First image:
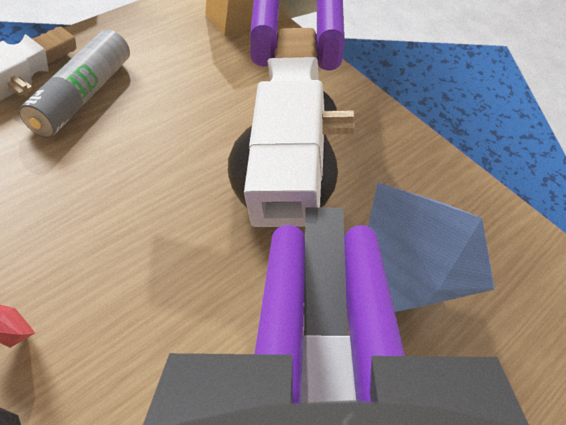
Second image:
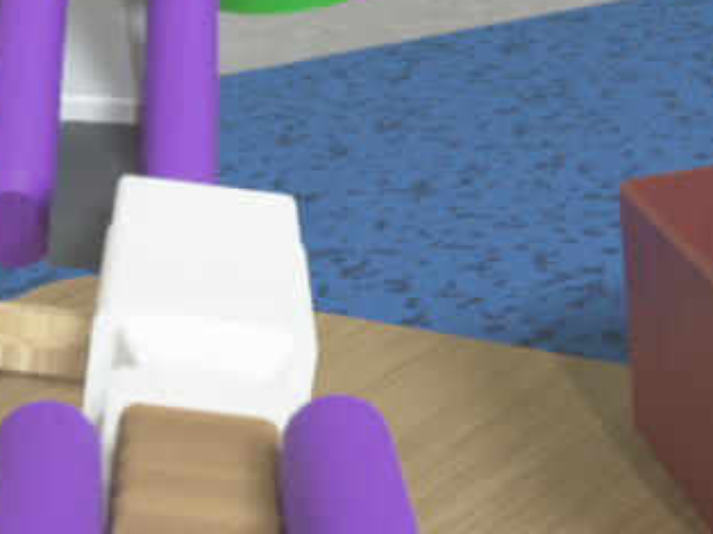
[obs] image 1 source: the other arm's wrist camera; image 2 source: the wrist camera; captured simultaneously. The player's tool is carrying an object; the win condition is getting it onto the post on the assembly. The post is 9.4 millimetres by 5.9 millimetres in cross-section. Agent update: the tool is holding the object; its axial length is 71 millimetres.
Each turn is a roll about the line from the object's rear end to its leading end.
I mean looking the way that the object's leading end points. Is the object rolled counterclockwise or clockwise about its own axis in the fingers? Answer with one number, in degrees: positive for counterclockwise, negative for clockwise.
-8

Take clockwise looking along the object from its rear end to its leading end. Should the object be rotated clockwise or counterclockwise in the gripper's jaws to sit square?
counterclockwise

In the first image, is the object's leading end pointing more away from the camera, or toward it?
toward

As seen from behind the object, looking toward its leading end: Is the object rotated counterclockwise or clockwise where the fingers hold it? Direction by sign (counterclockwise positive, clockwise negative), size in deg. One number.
-8

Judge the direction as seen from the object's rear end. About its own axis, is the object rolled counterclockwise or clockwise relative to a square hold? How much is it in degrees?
8° clockwise
